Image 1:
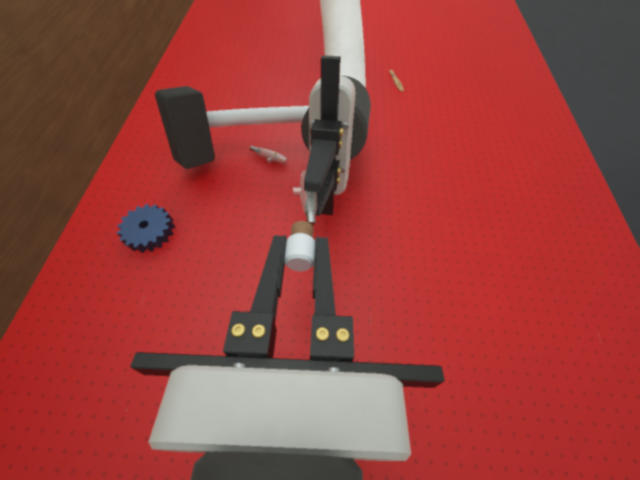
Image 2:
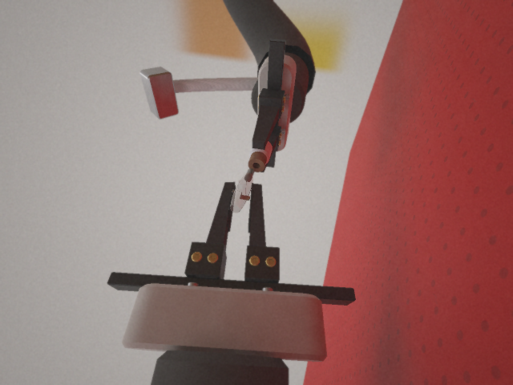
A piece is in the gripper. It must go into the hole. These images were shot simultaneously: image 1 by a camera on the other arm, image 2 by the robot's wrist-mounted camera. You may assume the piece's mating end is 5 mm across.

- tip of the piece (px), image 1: [311, 223]
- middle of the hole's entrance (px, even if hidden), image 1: [302, 228]
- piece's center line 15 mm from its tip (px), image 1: [309, 204]
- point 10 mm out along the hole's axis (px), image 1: [303, 215]
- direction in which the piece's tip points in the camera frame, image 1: [0.10, 0.79, -0.61]
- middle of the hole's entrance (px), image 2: [256, 165]
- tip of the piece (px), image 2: [251, 170]
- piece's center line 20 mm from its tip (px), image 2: [244, 187]
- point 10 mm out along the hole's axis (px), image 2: [253, 174]
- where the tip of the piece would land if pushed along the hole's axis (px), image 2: [251, 170]
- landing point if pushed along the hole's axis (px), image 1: [311, 224]

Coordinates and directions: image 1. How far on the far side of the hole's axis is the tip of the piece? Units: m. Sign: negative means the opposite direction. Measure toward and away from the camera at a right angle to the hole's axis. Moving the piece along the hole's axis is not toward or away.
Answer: -0.0038

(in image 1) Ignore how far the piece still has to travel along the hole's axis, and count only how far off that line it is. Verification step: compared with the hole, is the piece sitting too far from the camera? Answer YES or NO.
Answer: NO

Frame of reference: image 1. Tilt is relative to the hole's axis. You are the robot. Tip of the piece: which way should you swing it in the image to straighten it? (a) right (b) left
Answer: b

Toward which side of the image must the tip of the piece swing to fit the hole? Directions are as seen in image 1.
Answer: Left

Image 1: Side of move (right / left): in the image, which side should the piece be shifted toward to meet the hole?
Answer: Left

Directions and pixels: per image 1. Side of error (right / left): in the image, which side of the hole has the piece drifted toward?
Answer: Right
